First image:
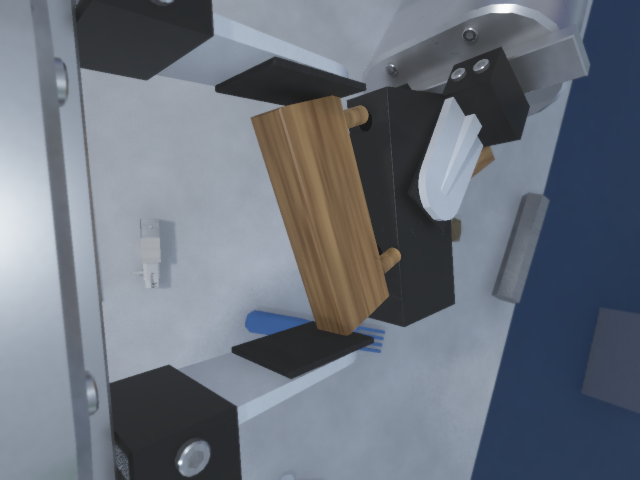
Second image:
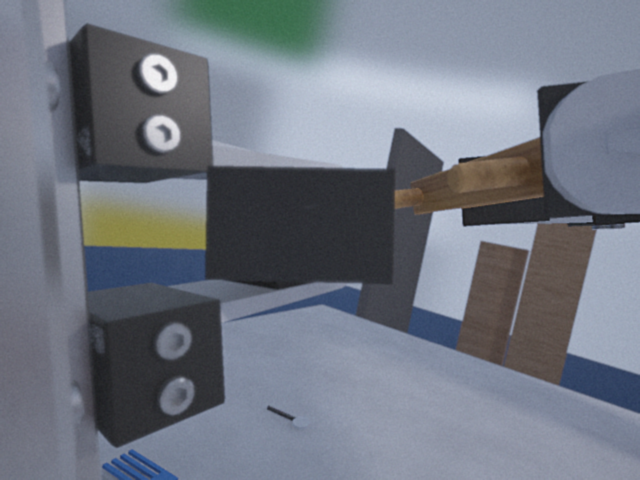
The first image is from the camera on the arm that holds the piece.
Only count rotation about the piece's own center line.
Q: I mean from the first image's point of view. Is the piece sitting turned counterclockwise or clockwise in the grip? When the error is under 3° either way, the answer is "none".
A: none

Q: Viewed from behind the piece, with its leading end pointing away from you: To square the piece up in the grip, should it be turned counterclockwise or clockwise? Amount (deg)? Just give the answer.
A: Clockwise, 1.9°

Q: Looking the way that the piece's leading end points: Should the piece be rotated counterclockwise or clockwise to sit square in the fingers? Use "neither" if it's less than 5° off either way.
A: neither

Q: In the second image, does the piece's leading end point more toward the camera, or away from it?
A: Toward
